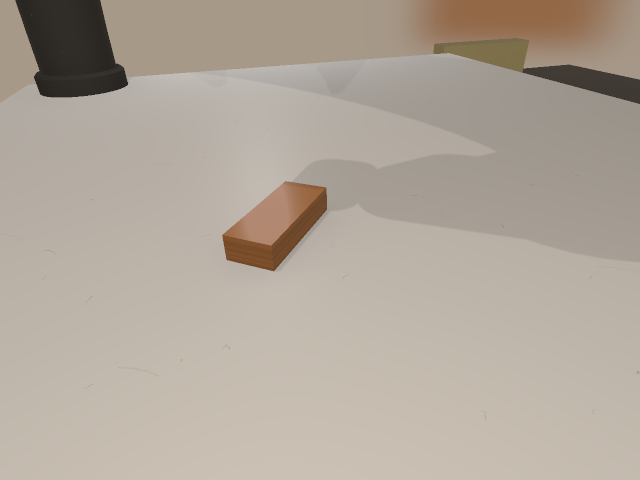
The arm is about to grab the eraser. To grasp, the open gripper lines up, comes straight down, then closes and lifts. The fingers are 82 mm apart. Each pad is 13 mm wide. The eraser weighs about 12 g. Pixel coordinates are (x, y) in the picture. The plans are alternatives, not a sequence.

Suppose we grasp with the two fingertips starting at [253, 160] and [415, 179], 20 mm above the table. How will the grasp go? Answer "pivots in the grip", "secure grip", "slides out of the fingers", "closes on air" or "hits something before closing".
closes on air

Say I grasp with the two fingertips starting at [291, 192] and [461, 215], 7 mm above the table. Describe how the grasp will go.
A finger hits the eraser on the way in.

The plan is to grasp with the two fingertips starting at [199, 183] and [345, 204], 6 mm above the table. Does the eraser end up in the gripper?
Yes.

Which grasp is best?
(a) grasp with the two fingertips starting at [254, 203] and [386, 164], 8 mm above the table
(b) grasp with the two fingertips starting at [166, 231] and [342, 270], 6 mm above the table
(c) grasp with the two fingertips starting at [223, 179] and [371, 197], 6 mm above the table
(b)

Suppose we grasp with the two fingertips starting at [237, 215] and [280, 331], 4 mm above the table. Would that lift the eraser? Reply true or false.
false

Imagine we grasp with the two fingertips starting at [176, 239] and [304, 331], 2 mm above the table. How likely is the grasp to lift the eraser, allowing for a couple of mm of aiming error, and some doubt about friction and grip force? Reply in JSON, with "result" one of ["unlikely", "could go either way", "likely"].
{"result": "unlikely"}

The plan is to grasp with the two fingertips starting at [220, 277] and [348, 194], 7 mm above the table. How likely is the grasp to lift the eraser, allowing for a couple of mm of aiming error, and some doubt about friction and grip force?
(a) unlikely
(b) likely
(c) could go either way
c
